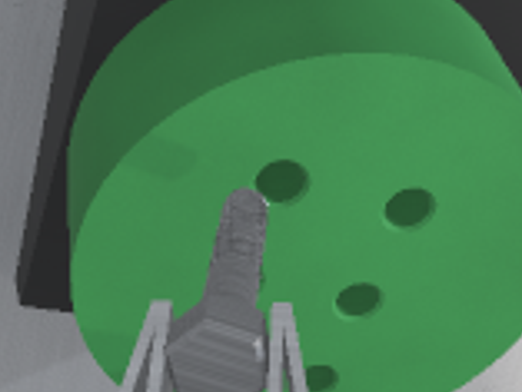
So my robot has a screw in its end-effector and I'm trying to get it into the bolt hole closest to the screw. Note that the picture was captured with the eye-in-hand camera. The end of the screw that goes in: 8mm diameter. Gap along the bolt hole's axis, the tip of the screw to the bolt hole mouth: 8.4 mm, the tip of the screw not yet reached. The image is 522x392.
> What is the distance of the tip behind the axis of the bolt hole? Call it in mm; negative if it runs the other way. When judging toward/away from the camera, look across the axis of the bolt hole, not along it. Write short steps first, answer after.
Tip at (245, 208), bolt hole at (280, 184)
Gap along the axis ≈ 8.4 mm
Pushed straight in, it lands at (239, 179)
Its miss has a component of 15.3 px toward the viewer
Scale that way ≈ 4.45 px/mm
Offset = 15.3 / 4.45 = 3.4 mm
So: -3.4
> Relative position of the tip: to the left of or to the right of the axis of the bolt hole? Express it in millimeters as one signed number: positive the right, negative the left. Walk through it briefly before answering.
Tip at (245, 208), bolt hole at (280, 184)
Gap along the axis ≈ 8.4 mm
Pushed straight in, it lands at (239, 179)
Its miss has a component of 39.1 px to the left
Scale that way ≈ 5.56 px/mm
Offset = 39.1 / 5.56 = 7.0 mm
So: -7.0
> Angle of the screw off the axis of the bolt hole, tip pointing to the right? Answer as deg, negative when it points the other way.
8
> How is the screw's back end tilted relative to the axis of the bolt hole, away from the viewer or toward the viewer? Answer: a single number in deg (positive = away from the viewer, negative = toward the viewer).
-18
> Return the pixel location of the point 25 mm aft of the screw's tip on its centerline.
(234, 271)
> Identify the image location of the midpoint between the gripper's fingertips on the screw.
(223, 321)
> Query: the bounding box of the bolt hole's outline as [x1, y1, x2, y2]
[255, 163, 306, 205]
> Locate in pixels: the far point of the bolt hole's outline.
(285, 204)
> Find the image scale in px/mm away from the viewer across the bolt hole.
4.4
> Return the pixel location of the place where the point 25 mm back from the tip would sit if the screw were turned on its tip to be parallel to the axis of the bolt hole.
(269, 307)
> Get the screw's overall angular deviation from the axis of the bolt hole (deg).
20°
